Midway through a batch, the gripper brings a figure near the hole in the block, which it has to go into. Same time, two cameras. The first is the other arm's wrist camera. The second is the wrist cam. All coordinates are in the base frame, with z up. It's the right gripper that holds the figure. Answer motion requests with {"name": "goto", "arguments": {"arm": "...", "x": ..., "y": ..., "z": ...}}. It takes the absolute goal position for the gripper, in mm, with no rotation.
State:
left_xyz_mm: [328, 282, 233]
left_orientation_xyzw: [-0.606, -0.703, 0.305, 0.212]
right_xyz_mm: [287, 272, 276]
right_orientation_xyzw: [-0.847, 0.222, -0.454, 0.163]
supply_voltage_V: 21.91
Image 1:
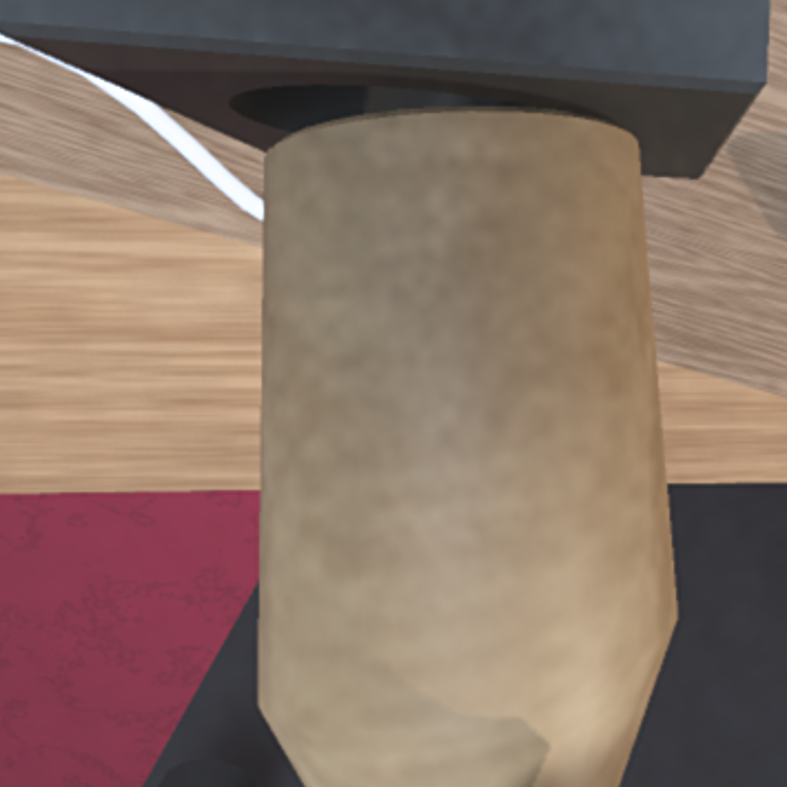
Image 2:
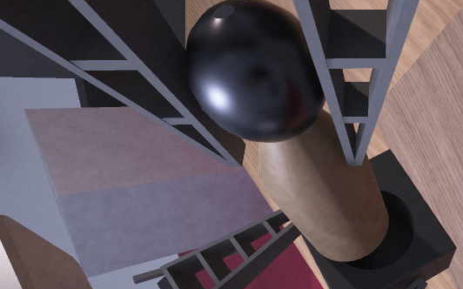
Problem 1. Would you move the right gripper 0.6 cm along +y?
{"name": "goto", "arguments": {"arm": "right", "x": 287, "y": 278, "z": 276}}
